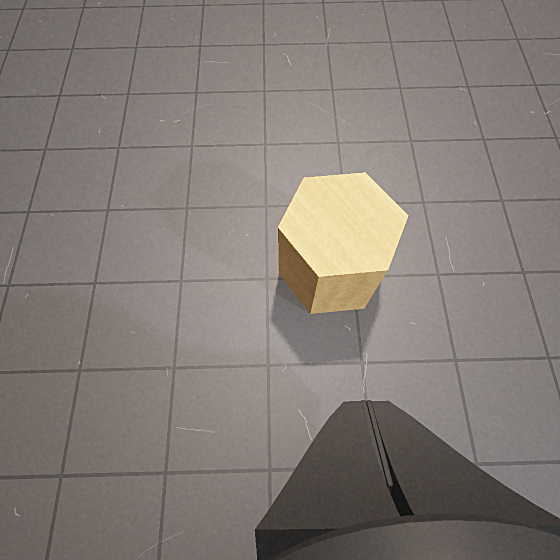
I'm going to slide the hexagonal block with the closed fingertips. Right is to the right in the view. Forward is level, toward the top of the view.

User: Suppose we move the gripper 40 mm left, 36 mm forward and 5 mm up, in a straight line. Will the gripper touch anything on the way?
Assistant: No.
